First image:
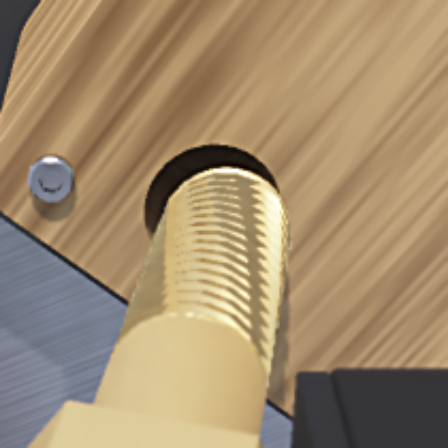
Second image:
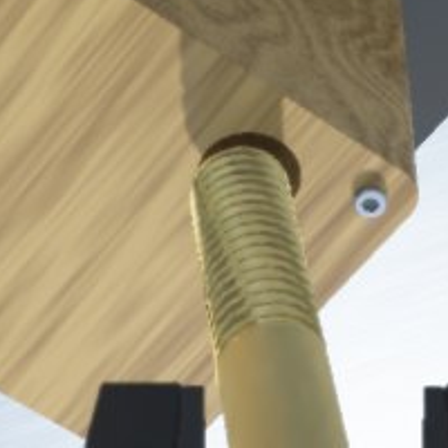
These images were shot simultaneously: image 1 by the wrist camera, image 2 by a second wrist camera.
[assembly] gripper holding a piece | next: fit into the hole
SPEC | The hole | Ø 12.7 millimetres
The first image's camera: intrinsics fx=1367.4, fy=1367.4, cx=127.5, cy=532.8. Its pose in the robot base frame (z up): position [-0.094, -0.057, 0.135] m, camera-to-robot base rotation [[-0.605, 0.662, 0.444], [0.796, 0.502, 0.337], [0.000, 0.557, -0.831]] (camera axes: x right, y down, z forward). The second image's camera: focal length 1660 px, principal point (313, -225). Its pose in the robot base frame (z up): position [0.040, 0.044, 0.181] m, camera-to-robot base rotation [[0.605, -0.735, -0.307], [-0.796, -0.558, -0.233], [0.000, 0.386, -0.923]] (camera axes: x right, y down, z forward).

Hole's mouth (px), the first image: (212, 212)
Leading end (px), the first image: (227, 228)
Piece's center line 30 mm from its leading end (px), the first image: (187, 381)
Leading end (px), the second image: (238, 185)
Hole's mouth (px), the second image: (249, 176)
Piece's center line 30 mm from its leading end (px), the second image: (271, 361)
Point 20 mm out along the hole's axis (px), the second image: (242, 286)
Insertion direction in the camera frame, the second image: [0.00, -0.39, 0.92]
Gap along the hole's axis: 2.7 mm
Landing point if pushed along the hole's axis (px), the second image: (239, 172)
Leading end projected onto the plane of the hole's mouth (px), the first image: (225, 217)

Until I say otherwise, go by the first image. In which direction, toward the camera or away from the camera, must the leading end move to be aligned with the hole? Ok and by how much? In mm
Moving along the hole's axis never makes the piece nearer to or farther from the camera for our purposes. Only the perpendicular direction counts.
Toward, 0.8 mm

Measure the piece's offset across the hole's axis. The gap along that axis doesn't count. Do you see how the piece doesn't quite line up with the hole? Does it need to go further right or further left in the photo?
It needs to go further left.

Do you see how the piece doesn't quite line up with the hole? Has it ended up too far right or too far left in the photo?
It's ended up too far right.

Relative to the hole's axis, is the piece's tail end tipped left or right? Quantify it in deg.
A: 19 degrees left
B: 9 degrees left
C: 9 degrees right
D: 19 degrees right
B

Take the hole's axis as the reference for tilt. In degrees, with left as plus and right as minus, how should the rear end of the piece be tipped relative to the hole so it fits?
-9°

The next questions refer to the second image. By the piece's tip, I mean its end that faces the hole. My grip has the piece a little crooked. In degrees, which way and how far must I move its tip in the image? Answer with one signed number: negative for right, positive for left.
-9°

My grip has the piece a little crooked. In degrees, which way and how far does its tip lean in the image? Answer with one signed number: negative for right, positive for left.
9°
